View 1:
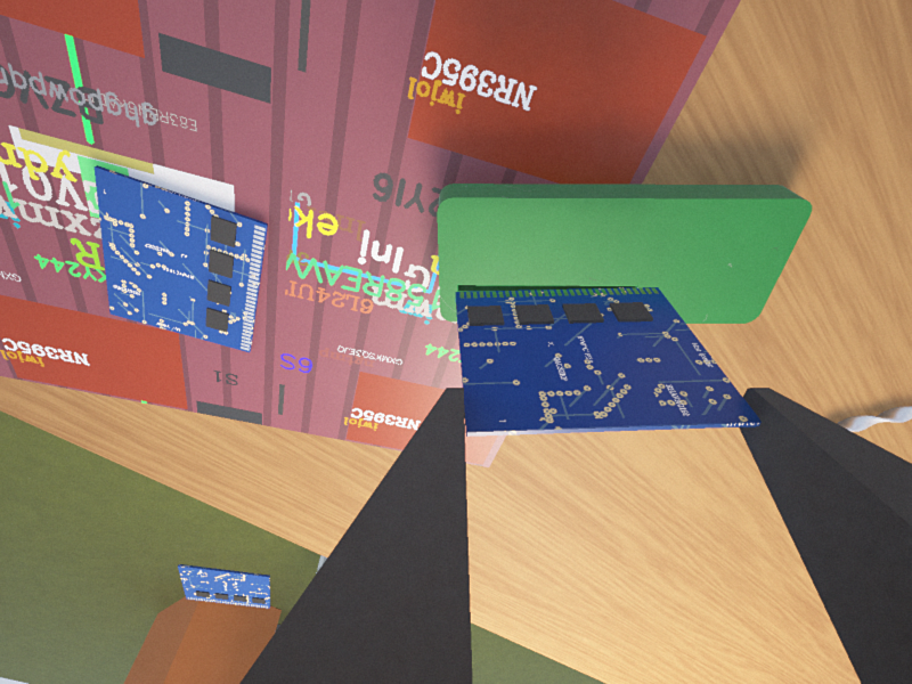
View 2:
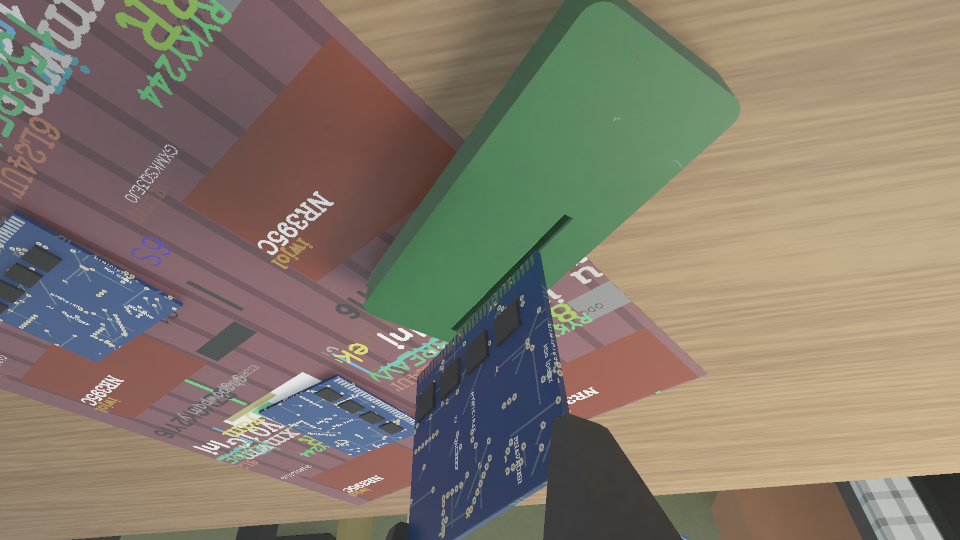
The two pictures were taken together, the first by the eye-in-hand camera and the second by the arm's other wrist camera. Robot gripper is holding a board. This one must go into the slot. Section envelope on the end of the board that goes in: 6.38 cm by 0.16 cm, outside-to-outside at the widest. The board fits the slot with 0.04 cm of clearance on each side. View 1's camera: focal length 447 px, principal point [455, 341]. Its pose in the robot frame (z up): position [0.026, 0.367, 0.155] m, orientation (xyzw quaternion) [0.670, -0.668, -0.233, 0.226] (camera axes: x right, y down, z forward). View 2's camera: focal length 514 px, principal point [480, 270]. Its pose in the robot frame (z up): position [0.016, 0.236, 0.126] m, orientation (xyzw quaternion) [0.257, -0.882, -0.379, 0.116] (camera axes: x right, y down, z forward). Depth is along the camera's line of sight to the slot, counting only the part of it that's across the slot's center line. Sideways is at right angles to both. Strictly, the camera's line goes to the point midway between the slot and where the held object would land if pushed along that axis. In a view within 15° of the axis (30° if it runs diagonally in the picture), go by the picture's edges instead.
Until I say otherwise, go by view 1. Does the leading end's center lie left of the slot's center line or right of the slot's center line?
Right
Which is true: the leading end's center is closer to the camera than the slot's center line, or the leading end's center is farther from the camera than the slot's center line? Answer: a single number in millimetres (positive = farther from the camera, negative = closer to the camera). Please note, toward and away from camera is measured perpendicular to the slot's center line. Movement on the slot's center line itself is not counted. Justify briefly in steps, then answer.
View 1: leading end at [556, 291], slot at [546, 289]
View 2: leading end at [471, 321], slot at [503, 280]
Let g be the gap along the axis, d the offset away from view 1's camera, and s the offset to the right in view 1
s ≈ 3.0 mm
In view 1 it looks 1.6 mm out along the axis: 0.54 g + 0.84 d - 0.01 s = 1.6
In view 2 it looks 11.3 mm out along the axis: 0.74 g + 0.18 d - 0.65 s = 11.3
Solving: g = 20.7 mm, d = -11.3 mm
Answer: -11.3
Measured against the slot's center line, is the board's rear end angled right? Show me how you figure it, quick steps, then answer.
Leading end at [556, 291]
50 mm back along its center line: [605, 407]
If it were straight, that would be at [593, 407]
The difference has a component of 11.6 px right
At about 4.6 px/mm, that's 11.6 / 4.6 = 2.5 mm
Its rear end leans asin(2.5 / 50) = 3° that way, so its leading end points left
Answer: Yes
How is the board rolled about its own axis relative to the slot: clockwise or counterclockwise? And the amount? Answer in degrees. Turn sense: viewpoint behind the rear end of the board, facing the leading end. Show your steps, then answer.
Across its leading end, its midline runs from [458, 293] to [653, 289]
Matched to the slot, that would run from [458, 293] to [653, 289]
So it's rolled about 0°
Answer: 0°
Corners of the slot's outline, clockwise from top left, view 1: [459, 285], [634, 286], [633, 292], [459, 291]
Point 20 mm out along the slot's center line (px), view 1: [555, 320]
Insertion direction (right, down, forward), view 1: [0.01, -0.61, 0.79]
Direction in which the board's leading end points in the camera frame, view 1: [-0.04, -0.61, 0.79]
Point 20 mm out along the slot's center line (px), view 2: [506, 330]
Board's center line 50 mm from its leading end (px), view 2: [477, 495]
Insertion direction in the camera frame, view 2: [-0.01, -0.73, 0.69]
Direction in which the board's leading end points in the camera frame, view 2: [-0.04, -0.69, 0.72]
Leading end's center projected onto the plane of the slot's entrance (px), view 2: [471, 270]
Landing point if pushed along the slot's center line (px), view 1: [547, 260]
